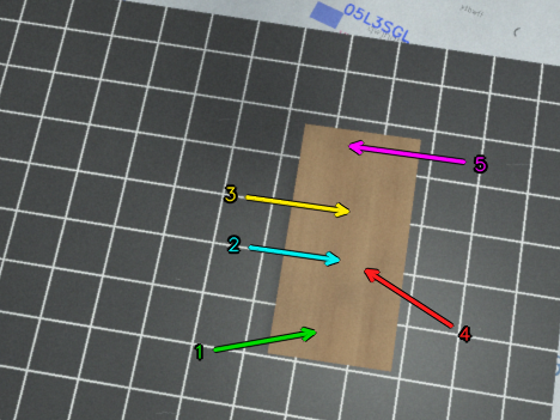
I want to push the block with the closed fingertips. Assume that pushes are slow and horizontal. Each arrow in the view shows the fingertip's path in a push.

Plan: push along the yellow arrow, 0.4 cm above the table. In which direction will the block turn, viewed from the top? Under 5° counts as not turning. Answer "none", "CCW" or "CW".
CW
